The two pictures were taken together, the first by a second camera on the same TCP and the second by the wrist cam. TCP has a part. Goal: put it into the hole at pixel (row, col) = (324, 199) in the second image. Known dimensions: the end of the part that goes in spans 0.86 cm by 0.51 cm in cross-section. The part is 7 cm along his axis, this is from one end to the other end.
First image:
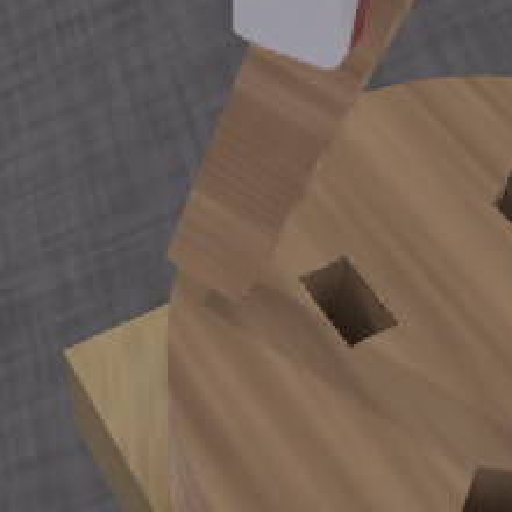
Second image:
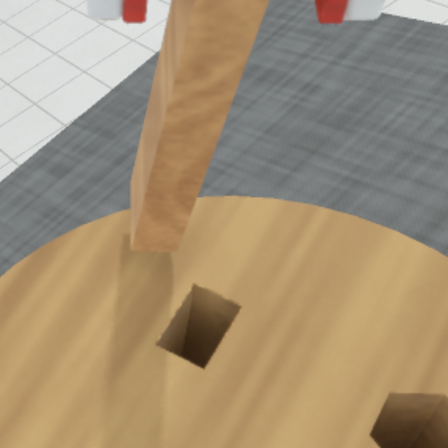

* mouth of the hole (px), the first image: x=347, y=299
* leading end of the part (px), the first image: x=214, y=263
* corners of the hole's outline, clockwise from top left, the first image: x=298, y=277, x=345, y=255, x=399, y=322, x=350, y=346
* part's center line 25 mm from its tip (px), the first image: x=289, y=106
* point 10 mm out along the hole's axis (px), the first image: x=361, y=239
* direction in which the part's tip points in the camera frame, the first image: [-0.15, 0.53, 0.83]
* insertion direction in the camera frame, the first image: [0.05, 0.60, 0.80]
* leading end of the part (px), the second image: x=153, y=216
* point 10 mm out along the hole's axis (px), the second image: x=210, y=271
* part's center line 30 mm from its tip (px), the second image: x=196, y=67
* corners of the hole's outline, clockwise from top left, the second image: x=194, y=283, x=242, y=305, x=204, y=368, x=155, y=344
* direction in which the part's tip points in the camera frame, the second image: [0.02, 0.41, 0.91]
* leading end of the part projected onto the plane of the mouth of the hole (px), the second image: x=151, y=231
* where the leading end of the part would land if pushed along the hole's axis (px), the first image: x=213, y=278
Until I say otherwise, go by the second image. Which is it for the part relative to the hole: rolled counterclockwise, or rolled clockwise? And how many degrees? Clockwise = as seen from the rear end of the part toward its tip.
counterclockwise, 29.8°
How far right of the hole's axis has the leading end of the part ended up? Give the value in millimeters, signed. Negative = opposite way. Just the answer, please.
-6.7
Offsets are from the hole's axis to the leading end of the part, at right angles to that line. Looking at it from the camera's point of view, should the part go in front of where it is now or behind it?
front
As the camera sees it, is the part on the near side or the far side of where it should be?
the far side
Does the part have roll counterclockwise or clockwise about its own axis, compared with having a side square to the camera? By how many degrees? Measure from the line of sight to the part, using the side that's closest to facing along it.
counterclockwise, 14.8°
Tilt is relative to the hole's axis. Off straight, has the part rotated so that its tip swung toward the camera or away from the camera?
Away from the camera
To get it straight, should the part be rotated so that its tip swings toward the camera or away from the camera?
Toward the camera
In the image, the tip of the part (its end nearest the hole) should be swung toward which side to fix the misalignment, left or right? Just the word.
right
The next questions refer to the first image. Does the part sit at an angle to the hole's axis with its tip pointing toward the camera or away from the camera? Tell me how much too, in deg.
away, 2.1°
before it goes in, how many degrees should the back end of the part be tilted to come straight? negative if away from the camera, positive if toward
-2.1°
